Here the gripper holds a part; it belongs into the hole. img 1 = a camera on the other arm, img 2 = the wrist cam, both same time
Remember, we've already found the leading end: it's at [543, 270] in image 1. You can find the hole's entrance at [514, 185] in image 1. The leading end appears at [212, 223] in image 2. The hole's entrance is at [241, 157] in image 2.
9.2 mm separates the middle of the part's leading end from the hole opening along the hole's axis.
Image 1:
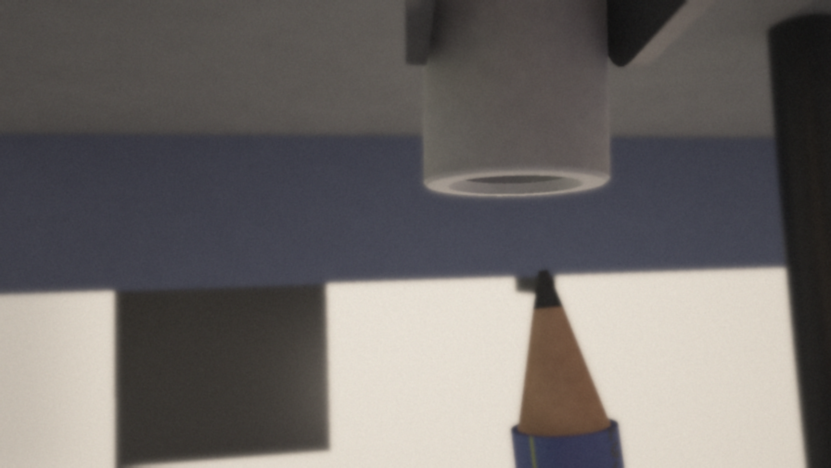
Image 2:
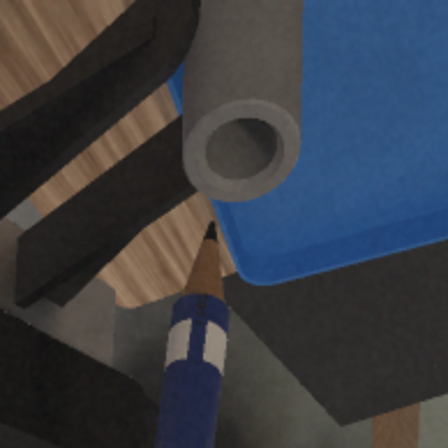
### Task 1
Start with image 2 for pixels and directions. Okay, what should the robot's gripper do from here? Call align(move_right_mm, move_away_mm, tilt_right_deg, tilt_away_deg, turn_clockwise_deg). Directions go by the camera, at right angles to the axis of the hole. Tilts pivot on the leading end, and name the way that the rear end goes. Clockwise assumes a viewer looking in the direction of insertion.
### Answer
align(4.8, -1.4, 7, 1, 0)
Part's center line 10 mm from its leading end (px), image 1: [556, 371]
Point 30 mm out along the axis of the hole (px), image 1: [517, 466]
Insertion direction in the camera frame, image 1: [0.00, -1.00, 0.06]
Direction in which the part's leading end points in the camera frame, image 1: [-0.10, -0.99, 0.14]
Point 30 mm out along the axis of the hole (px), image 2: [239, 341]
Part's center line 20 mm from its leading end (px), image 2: [197, 341]
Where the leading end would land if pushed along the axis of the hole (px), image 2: [212, 166]
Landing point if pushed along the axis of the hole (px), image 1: [541, 179]
